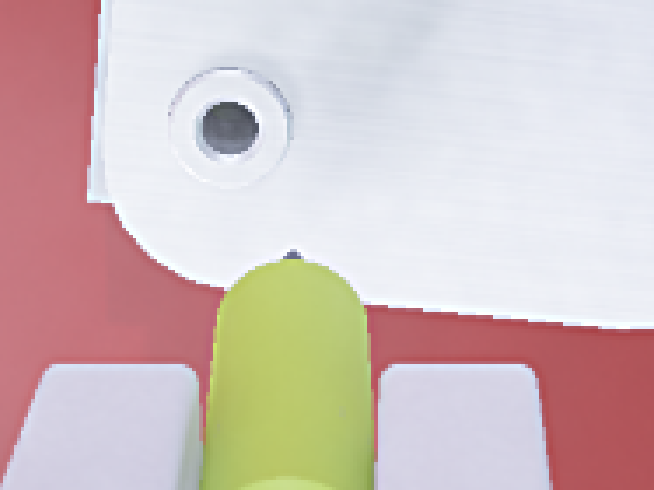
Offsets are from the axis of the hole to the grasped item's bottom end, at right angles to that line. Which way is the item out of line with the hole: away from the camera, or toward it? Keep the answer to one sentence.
It is out of line away from the camera.
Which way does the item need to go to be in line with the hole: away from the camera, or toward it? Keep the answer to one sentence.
It needs to go toward the camera.
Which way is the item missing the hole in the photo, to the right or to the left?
It's missing it to the right.
